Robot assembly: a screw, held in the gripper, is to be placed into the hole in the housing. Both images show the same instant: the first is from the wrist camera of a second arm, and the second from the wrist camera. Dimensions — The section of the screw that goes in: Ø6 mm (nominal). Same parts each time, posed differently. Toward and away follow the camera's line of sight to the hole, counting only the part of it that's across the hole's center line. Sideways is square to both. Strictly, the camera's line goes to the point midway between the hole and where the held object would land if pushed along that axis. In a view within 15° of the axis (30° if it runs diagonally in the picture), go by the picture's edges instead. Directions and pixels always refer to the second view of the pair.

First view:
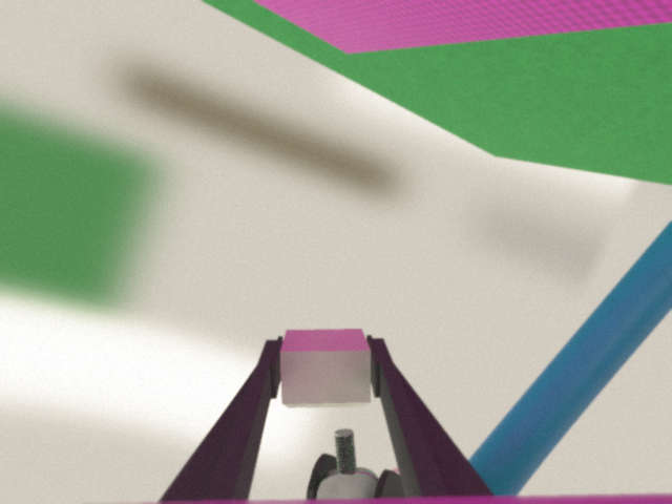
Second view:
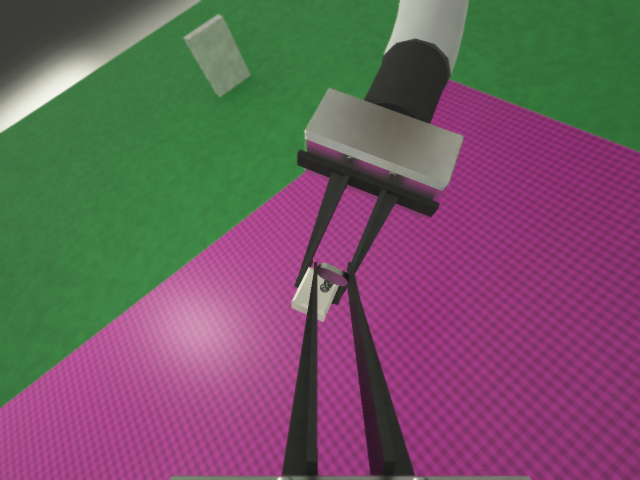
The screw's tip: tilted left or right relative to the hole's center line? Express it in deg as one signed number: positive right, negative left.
-5

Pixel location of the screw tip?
(326, 286)

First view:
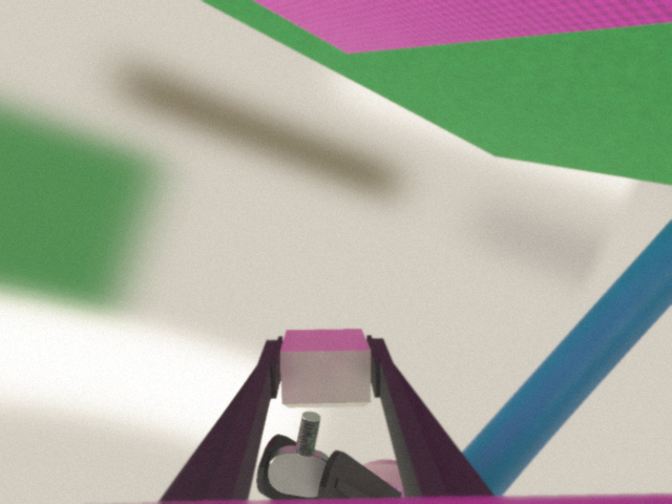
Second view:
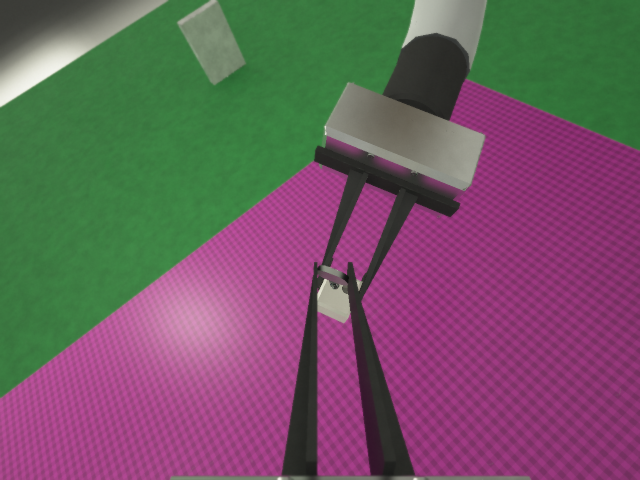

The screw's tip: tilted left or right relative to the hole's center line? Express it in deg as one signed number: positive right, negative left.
11

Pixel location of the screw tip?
(334, 285)

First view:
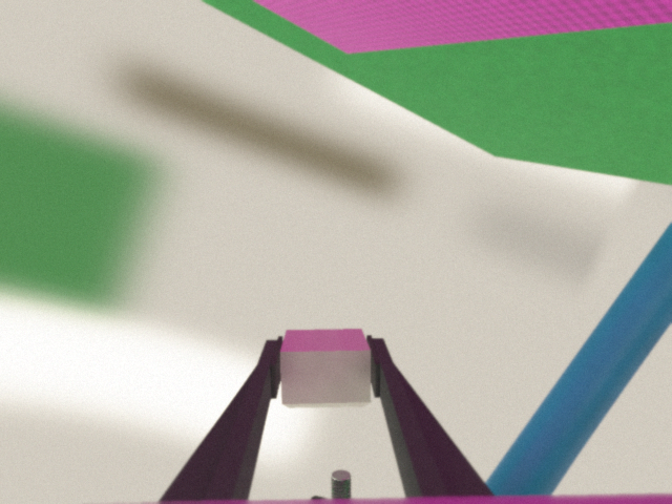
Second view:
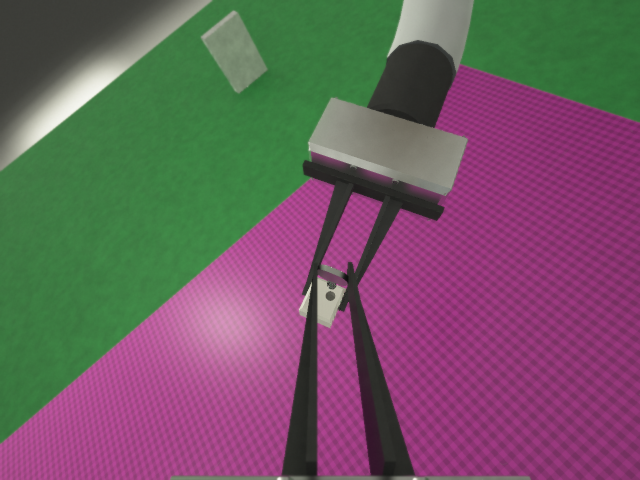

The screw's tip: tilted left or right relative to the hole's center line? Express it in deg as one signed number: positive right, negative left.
0

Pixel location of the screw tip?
(331, 285)

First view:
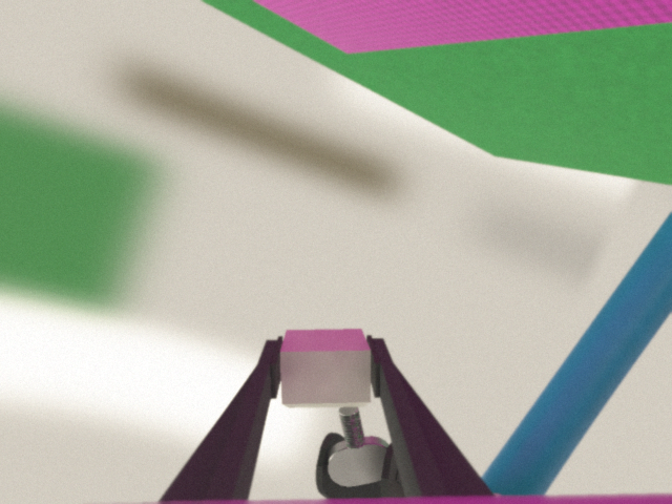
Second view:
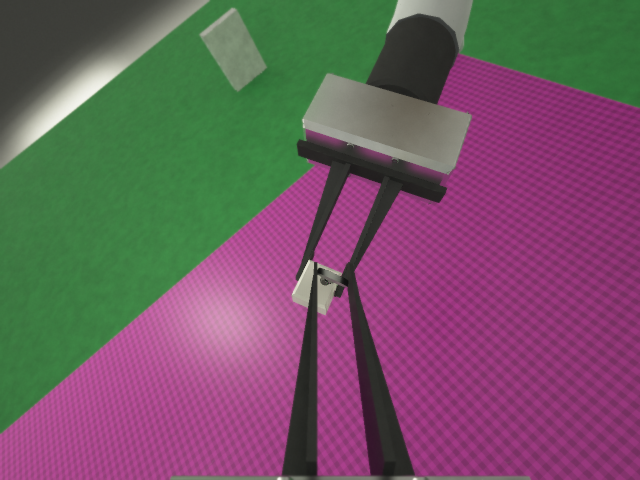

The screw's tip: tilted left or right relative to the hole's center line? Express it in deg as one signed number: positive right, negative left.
-6

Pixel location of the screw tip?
(329, 279)
